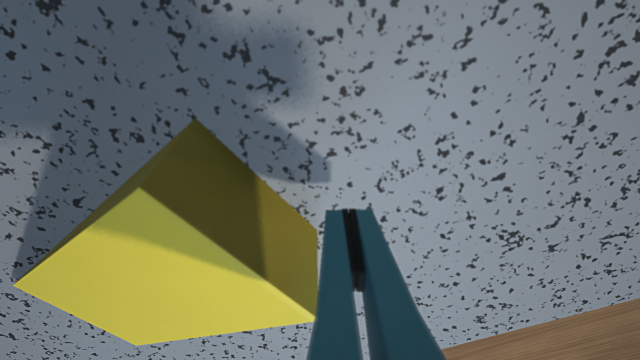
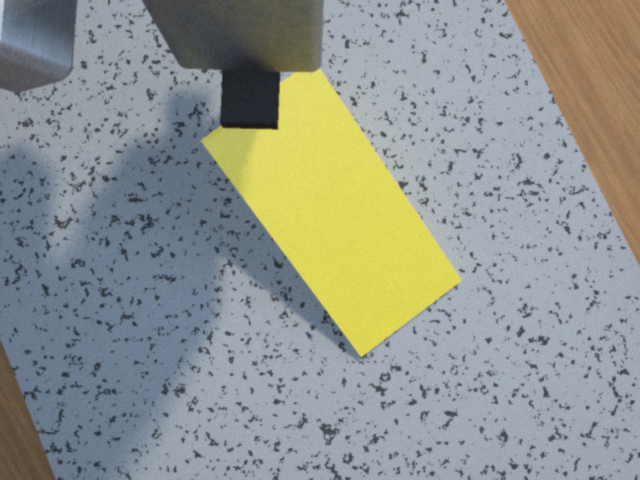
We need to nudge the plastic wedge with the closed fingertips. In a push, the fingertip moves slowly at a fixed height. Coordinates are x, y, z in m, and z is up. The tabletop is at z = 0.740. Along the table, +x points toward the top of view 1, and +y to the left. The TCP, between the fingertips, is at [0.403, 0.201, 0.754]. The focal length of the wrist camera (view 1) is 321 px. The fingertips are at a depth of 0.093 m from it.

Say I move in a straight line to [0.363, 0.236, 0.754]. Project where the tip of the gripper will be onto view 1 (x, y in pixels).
[243, 304]

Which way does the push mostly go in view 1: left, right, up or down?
left

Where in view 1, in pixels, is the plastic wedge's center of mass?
[173, 262]

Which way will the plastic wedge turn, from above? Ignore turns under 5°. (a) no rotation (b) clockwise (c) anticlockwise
b
